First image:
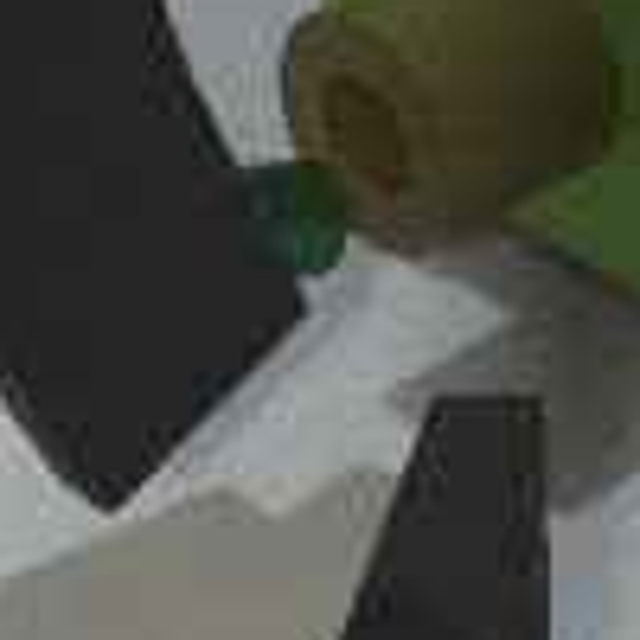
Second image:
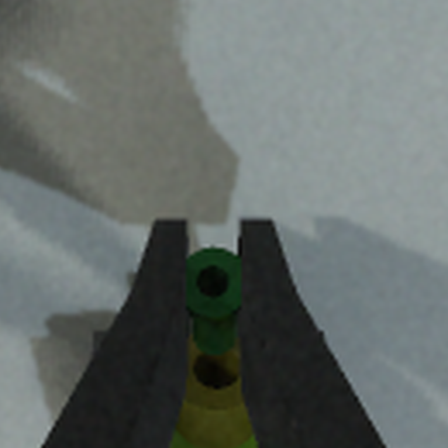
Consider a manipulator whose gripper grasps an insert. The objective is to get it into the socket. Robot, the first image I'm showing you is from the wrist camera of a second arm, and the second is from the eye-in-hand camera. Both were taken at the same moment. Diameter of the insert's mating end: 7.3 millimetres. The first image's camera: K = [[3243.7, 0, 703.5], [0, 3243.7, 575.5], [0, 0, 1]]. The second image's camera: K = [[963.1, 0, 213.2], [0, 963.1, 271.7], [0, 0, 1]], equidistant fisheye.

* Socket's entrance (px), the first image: (366, 137)
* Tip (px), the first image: (305, 219)
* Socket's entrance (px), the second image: (217, 368)
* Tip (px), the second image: (214, 333)
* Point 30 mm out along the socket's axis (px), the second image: (217, 251)
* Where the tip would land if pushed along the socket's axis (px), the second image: (214, 352)
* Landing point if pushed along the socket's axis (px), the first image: (372, 183)
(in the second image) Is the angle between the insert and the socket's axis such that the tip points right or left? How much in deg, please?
0°
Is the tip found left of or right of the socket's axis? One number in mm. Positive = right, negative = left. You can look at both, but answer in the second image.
0
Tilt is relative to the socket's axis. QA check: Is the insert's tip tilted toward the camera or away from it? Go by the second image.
The tip is tilted 21° away from the camera.
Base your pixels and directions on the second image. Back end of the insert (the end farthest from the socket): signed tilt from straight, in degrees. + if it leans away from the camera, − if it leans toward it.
-21°
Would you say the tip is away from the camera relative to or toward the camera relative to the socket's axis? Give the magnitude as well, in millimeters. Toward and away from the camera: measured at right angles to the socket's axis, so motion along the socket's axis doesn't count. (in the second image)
Away, 3 mm
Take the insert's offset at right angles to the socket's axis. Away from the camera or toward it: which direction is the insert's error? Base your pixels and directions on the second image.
Away from the camera.
